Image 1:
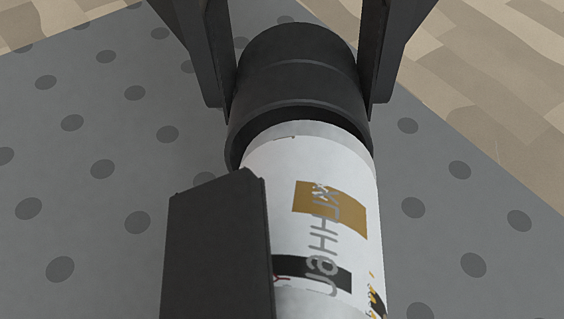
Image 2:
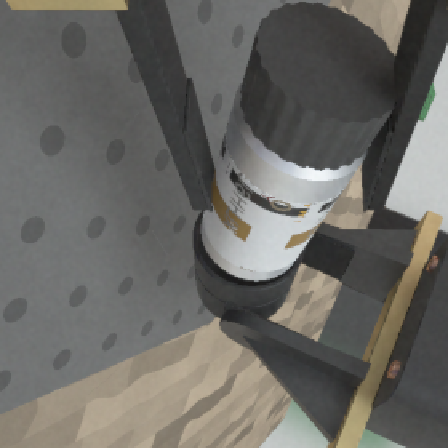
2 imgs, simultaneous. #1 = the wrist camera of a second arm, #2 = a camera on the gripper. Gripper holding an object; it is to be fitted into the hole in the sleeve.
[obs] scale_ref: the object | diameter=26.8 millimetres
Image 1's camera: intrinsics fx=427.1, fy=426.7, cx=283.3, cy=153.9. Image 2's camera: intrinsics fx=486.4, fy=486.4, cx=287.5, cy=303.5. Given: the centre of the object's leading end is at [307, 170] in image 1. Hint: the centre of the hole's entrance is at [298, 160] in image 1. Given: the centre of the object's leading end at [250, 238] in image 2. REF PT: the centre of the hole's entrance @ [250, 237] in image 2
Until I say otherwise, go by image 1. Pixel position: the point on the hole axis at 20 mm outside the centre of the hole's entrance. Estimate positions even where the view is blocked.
[300, 239]

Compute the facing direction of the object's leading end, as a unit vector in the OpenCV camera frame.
[0.12, -0.60, 0.79]

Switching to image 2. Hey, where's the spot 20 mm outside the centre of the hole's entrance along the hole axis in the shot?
[256, 198]

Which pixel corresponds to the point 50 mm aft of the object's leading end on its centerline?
[313, 100]

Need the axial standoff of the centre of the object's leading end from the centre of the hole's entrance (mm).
3.5 mm

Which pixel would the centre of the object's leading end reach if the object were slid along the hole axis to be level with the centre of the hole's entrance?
[249, 243]

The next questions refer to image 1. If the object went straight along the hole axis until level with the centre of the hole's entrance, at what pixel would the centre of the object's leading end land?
[307, 158]

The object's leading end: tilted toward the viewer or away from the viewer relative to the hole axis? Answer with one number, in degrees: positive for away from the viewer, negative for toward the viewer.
+7

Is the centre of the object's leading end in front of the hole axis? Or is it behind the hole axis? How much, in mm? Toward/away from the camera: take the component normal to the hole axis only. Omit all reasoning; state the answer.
In front, 0.5 mm

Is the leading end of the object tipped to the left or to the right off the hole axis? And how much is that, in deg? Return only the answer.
Right, 6°

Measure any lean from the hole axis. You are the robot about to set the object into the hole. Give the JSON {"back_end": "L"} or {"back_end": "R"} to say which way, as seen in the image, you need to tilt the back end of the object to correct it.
{"back_end": "R"}

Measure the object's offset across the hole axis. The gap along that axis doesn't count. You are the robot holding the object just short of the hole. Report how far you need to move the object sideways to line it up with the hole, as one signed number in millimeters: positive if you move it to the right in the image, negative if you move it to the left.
-1.9 mm

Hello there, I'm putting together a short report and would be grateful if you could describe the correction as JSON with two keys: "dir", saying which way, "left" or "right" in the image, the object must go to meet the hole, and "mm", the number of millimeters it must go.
{"dir": "left", "mm": 1.9}
